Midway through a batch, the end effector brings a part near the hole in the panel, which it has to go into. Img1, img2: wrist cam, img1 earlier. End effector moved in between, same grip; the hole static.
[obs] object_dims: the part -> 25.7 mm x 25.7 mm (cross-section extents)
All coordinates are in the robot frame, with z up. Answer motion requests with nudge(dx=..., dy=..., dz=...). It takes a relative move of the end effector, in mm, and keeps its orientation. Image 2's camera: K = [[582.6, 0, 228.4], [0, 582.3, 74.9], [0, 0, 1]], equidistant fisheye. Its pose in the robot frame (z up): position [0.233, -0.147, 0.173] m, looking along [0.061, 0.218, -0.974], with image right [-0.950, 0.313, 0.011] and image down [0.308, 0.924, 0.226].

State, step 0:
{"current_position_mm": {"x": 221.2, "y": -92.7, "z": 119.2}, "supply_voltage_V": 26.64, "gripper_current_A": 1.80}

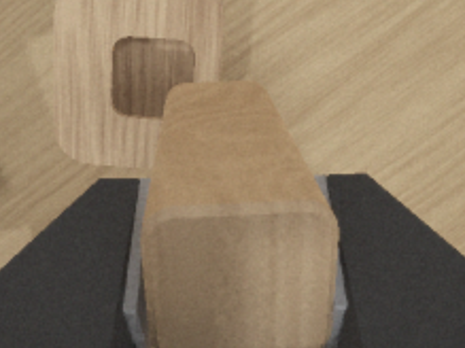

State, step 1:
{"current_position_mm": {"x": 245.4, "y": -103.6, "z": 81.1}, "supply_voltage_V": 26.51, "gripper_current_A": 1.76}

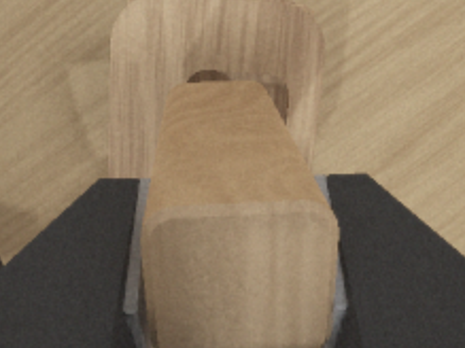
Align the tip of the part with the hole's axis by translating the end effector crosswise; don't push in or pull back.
nudge(dx=-4.0, dy=1.6, dz=0.0)

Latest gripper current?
1.76 A
